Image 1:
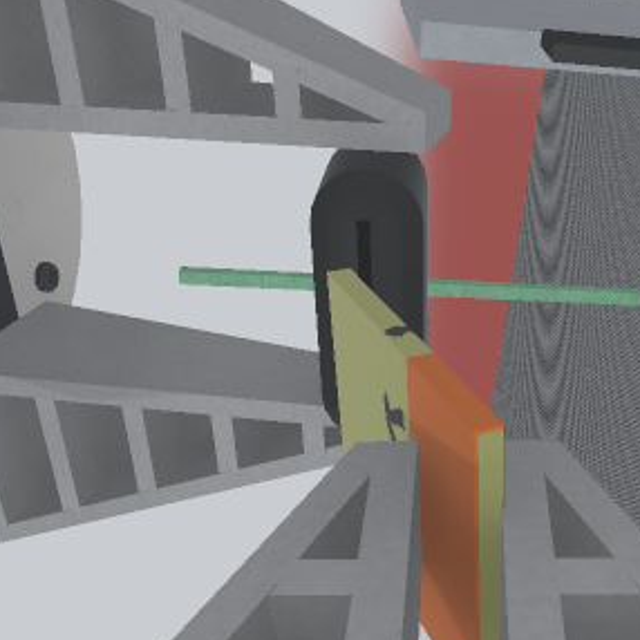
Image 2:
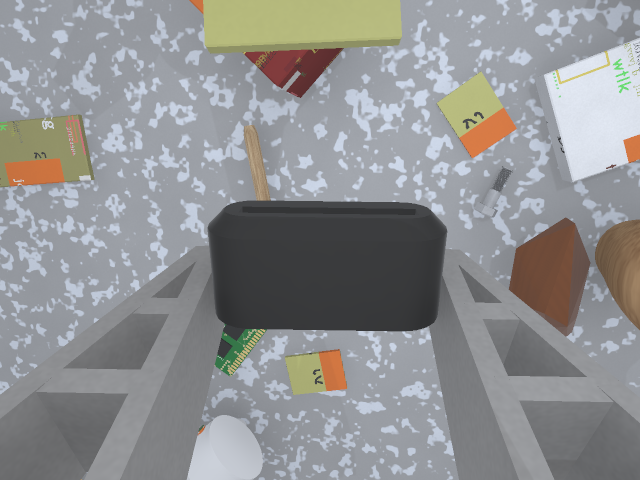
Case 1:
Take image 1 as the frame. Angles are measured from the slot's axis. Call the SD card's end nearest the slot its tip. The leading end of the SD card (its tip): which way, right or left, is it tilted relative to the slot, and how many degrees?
Left, 21.9°
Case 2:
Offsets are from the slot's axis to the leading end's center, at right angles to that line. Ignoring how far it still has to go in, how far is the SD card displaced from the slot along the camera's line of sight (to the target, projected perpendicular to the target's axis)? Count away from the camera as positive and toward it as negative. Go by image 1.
-3.4 mm
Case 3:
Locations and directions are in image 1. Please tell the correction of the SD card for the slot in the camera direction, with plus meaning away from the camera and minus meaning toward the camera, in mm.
+3.4 mm
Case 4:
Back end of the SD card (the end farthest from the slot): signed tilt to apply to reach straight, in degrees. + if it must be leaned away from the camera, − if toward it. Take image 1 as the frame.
8.9°
